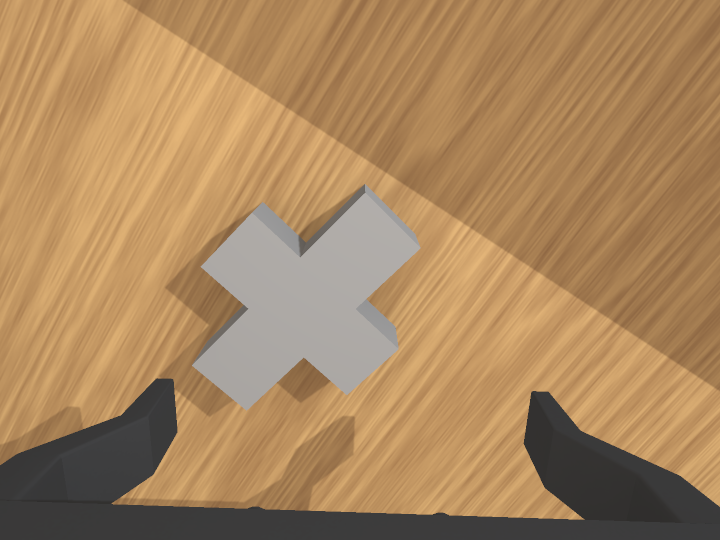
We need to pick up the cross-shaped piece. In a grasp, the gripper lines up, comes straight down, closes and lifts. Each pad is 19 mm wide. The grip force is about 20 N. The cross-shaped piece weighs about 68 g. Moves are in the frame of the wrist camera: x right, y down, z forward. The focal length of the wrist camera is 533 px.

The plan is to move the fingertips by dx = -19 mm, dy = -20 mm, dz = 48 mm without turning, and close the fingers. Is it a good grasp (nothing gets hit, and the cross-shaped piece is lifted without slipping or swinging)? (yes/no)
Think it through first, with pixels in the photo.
Open fingertips: (169, 324) and (439, 333)
Their height above the table: 8 mm
Way in: clear.
The fingers overlap it by 12 mm from their tips.
Width at the pads: 73 mm
Once gripped, the pads press on it about 15° from head-on.
Weight: about 68 g
Center of mass: (304, 298), 14 mm horizontally from the middle of where it's gripped
The pads can hold that.
Answer: yes
